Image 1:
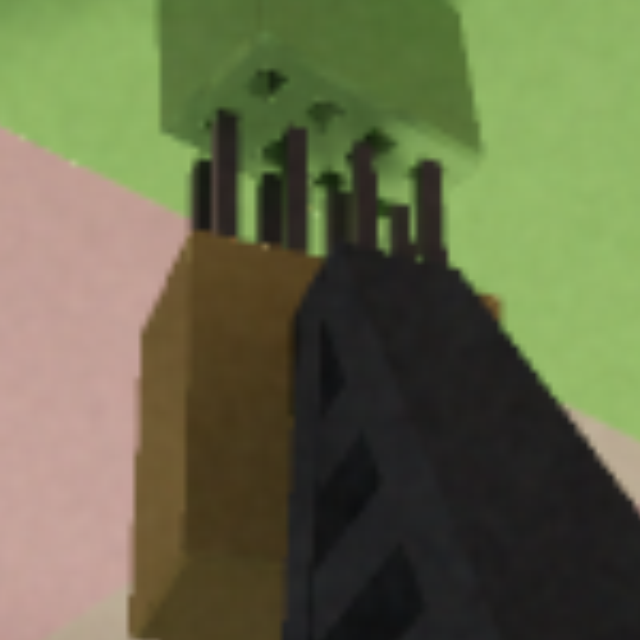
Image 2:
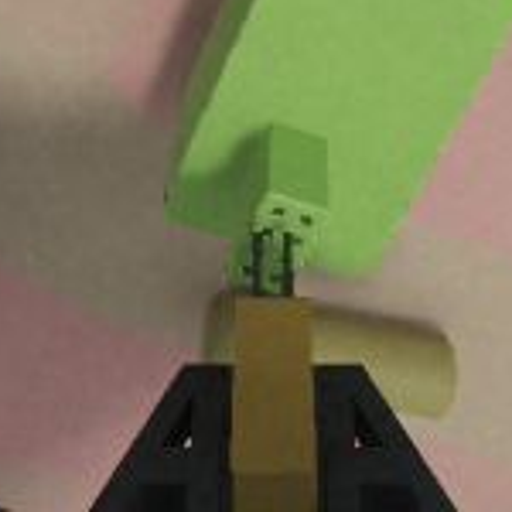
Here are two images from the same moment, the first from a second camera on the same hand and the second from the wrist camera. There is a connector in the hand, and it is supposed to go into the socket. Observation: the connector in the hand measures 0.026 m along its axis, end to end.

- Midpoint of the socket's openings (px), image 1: (326, 150)
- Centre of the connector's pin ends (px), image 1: (315, 165)
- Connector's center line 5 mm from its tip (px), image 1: (316, 243)
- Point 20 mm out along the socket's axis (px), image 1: (359, 479)
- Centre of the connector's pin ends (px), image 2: (272, 265)
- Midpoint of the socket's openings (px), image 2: (276, 247)
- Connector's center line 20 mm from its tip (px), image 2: (272, 450)
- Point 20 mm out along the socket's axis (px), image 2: (270, 421)
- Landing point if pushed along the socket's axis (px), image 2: (272, 252)
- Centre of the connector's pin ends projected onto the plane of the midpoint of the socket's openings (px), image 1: (312, 141)
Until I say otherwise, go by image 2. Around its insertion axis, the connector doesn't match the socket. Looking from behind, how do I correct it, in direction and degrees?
Clockwise by 20°
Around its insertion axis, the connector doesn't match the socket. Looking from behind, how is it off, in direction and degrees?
Counter-clockwise by 20°
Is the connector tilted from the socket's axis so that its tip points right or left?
Left
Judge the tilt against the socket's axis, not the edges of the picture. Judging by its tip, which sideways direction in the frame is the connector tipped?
Left
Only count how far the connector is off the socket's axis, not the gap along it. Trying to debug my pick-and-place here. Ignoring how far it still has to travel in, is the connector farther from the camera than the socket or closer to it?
Farther
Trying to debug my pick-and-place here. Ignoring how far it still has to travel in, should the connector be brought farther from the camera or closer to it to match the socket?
Closer
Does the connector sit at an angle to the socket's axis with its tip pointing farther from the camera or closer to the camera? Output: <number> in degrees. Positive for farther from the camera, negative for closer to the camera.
-2
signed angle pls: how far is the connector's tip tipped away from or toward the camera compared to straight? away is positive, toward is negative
-2°
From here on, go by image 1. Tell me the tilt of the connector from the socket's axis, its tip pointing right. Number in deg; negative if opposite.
3
